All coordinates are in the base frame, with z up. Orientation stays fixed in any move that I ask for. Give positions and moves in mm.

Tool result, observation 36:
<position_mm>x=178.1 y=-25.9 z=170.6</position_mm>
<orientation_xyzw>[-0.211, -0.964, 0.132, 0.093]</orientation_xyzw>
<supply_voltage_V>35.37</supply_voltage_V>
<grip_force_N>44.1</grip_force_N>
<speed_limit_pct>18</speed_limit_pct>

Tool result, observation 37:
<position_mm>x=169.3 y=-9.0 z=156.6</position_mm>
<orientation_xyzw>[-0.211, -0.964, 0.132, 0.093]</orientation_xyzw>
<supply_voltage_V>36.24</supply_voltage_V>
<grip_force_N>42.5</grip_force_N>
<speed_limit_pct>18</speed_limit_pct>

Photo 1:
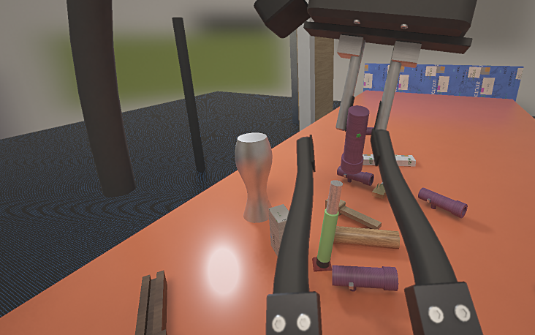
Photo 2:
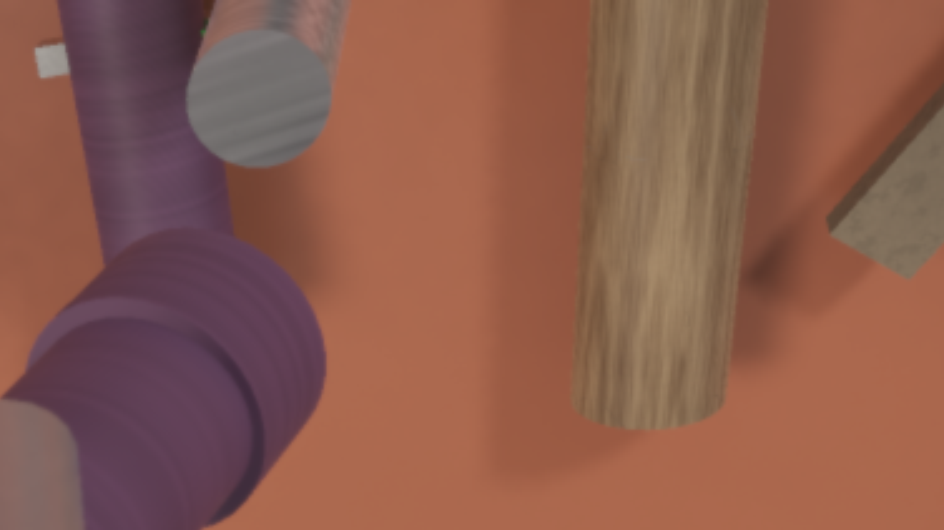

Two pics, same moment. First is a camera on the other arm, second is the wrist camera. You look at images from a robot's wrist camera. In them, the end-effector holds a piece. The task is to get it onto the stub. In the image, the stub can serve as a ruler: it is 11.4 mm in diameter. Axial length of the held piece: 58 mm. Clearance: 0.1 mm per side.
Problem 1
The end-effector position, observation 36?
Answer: x=178.1 y=-25.9 z=170.6
